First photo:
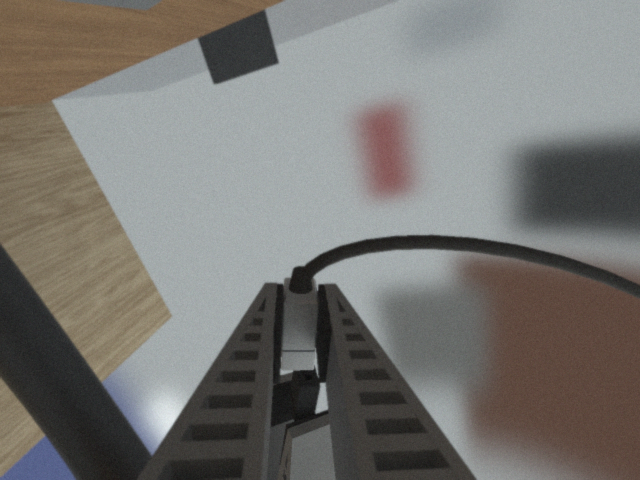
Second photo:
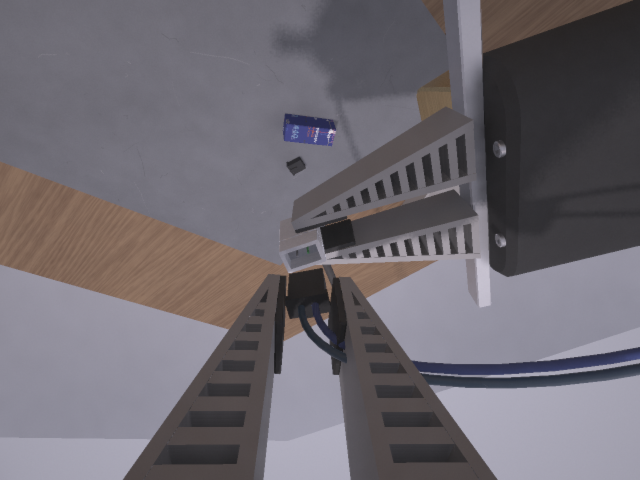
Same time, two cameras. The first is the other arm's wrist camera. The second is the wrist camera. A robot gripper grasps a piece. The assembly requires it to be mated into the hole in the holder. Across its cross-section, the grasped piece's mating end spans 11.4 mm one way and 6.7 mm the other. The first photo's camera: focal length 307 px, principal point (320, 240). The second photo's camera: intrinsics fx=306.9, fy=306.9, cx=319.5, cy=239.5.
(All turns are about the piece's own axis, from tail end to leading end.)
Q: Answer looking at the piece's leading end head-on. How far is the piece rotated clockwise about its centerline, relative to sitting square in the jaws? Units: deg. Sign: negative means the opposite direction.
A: 15
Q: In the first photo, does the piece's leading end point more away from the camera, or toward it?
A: Toward
